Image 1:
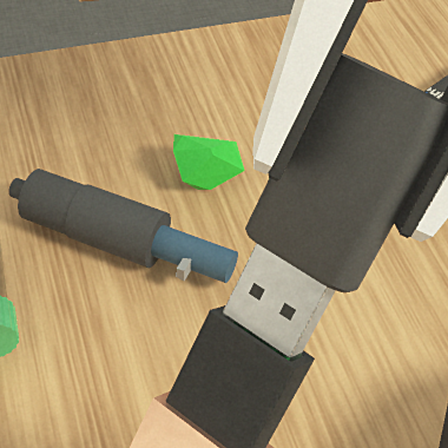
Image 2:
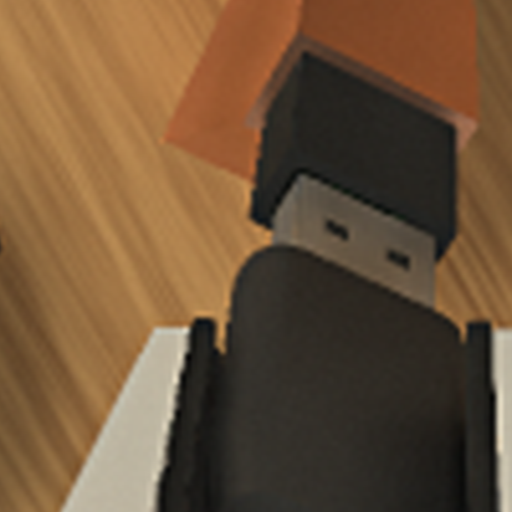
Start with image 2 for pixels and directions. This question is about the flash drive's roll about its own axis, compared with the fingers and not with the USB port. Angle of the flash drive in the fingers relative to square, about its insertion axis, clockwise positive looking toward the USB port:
+30°
